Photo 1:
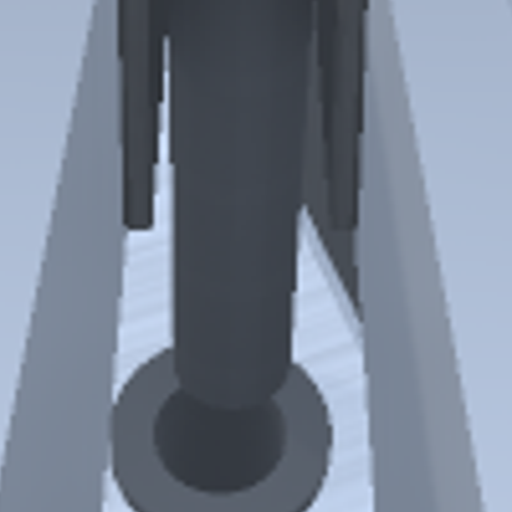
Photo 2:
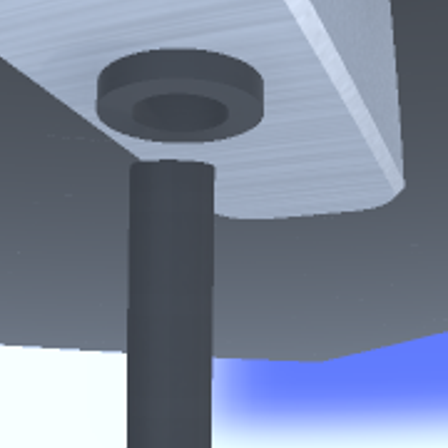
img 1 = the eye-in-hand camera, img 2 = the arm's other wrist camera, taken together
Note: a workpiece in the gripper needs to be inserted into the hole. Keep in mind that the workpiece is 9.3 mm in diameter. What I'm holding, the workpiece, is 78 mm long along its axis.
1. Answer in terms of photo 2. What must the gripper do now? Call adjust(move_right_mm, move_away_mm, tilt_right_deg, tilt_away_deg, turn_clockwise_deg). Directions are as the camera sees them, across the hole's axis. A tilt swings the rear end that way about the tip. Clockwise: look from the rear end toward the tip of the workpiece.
adjust(0.7, -4.6, 0, -11, 0)
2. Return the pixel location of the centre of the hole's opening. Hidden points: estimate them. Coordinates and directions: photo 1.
[220, 433]
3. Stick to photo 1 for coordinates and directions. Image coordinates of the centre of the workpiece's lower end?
[232, 361]
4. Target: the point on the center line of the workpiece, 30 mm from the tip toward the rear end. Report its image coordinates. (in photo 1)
[238, 106]
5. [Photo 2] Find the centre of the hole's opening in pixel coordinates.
[179, 113]
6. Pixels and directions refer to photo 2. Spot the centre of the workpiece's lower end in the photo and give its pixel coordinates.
[172, 166]
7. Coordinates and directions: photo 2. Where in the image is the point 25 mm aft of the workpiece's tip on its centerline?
[169, 394]
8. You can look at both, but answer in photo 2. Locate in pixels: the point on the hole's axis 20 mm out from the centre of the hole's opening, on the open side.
[176, 299]
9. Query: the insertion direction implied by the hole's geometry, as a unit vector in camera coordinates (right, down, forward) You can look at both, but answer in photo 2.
[0.01, -0.97, 0.24]
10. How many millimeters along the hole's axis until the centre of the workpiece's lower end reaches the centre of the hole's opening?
4.3 mm
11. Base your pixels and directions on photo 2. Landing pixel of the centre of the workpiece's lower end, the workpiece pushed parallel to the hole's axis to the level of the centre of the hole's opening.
[173, 129]
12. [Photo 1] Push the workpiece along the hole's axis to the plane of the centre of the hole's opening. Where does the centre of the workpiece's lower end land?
[231, 383]
